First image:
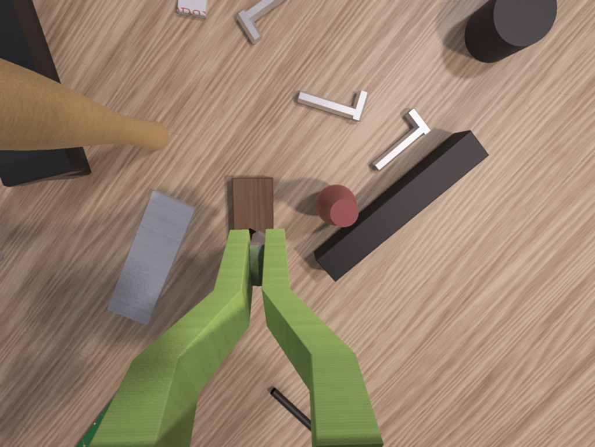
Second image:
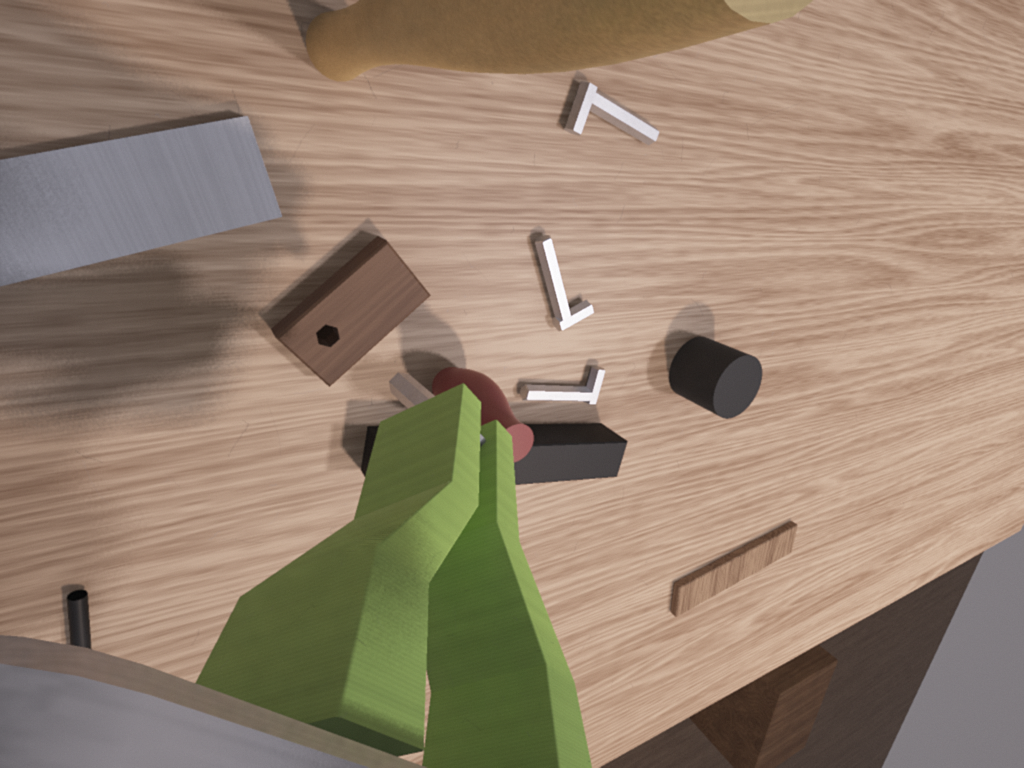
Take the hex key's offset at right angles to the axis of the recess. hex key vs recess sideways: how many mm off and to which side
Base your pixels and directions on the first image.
8.9 mm, right
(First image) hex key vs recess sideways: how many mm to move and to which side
8.9 mm, left
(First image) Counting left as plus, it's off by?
-8.9 mm
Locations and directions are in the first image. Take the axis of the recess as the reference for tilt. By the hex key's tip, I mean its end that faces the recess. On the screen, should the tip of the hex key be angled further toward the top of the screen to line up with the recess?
Yes
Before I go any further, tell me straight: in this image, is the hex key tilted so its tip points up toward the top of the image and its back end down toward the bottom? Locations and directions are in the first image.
No
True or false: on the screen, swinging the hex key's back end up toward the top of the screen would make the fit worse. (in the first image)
True
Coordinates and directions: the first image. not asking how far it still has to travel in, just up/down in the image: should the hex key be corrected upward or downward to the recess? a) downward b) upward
a
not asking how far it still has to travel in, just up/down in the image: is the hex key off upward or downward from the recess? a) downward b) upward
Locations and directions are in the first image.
b
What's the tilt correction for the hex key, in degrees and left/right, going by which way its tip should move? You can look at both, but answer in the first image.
5° right
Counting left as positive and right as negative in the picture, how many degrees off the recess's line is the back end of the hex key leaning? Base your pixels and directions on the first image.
-5°
